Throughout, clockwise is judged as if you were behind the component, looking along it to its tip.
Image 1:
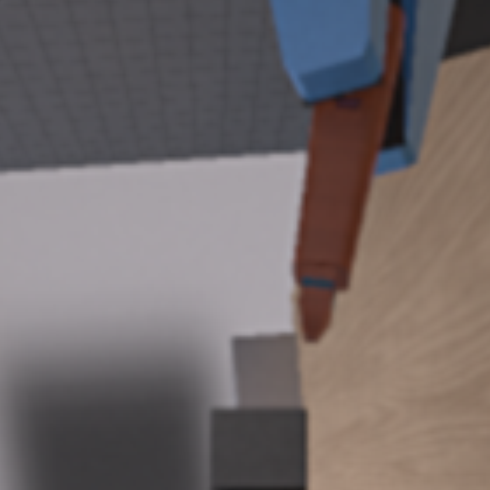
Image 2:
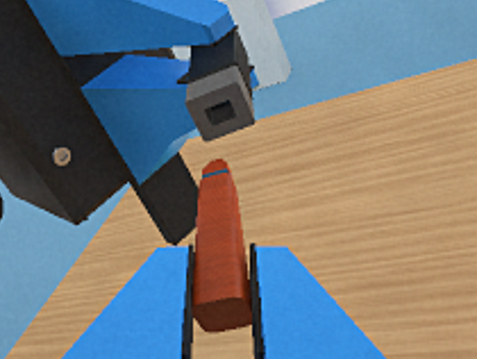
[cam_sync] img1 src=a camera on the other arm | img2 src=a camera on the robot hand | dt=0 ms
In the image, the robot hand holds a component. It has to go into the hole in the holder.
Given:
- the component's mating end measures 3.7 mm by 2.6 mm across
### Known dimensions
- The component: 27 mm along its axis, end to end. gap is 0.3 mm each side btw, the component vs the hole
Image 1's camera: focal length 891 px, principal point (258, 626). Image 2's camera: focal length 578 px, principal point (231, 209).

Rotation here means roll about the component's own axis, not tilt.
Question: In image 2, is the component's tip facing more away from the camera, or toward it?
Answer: Away

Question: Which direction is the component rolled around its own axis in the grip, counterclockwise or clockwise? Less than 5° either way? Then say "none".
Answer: Counterclockwise

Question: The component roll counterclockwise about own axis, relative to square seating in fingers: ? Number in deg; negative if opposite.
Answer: 18
